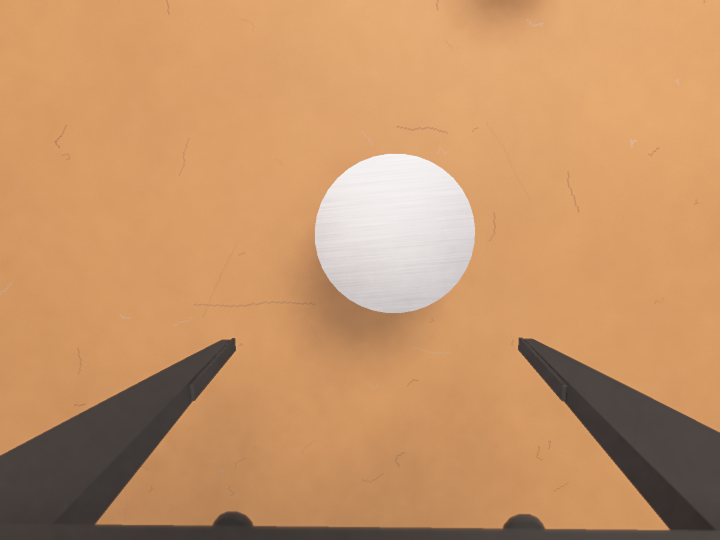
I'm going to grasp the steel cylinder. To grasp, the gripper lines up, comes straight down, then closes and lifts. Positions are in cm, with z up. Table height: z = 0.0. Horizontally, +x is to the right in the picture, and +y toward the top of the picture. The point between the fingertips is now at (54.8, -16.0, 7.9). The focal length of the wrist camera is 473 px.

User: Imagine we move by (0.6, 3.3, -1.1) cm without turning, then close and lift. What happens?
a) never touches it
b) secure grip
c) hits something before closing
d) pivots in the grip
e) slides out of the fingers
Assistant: a
